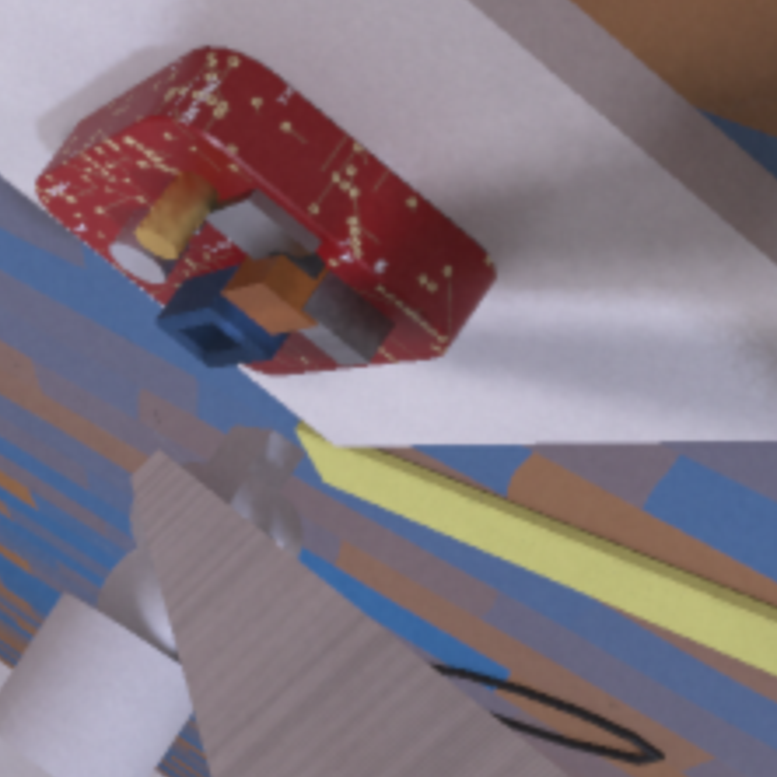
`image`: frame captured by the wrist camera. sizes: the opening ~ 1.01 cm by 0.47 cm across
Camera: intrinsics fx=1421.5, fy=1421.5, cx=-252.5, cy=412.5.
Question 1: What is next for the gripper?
Tilt the held piece's rear end 6° nearer to the camera, pivoting on its tip. Shift the held piece 1.15 cm to the left and 0.83 cm further from the camera. Then slide it straight in.

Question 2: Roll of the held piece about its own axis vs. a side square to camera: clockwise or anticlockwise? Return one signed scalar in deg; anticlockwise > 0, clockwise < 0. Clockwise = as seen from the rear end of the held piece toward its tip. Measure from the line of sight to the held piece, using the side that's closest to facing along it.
-24
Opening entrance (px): (209, 341)
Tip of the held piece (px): (268, 438)
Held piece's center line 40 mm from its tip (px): (68, 739)
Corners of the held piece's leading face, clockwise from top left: (235, 425), (273, 429), (304, 451), (264, 445)
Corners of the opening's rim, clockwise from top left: (175, 333), (214, 325), (244, 350), (204, 356)
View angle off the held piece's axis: 78°
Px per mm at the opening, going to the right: 8.6
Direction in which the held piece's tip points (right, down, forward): [0.56, -0.83, 0.02]
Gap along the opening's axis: 0.86 cm
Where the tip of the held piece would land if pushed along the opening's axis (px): (311, 376)
